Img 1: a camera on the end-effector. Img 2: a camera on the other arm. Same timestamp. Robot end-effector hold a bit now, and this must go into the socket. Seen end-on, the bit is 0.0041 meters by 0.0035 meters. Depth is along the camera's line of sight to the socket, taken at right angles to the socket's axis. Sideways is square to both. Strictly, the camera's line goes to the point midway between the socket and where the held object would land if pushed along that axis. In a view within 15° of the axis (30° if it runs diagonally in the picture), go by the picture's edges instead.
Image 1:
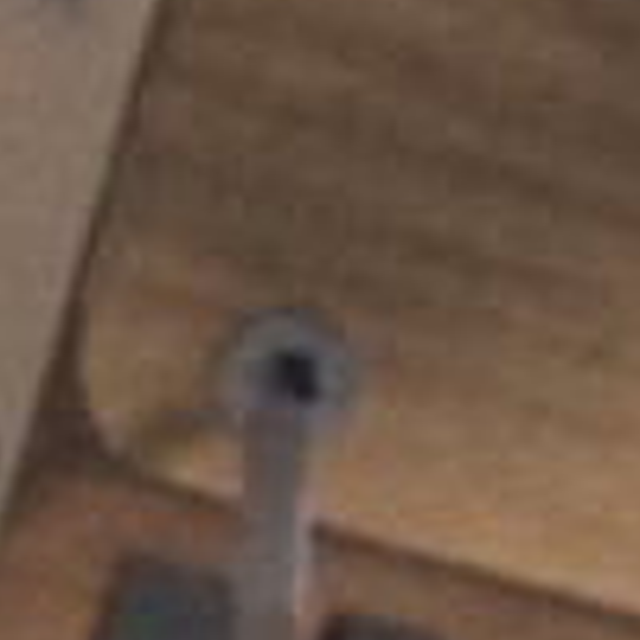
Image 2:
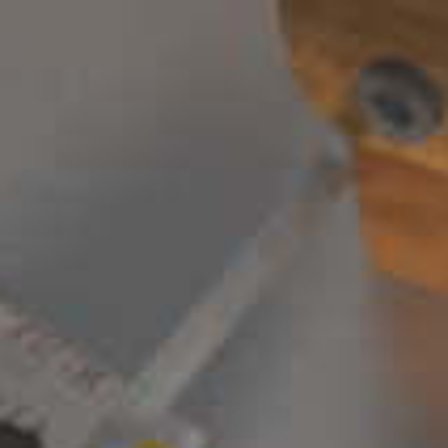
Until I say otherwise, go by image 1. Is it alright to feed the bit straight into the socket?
No. Swing the bit's tail end 3° right, pivoting on its leading end. Shift the bit 0.9 mm right. Then guide it straight in.
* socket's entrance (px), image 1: (287, 382)
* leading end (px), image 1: (277, 423)
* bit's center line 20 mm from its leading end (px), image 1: (270, 548)
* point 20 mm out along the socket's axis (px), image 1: (299, 499)
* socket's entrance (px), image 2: (391, 110)
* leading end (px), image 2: (335, 169)
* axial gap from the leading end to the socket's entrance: 8.6 mm
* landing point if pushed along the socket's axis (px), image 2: (382, 106)
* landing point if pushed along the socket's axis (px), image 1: (273, 376)
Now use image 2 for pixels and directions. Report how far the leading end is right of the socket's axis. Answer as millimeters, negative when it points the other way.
-0.9
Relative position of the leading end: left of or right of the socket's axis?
left
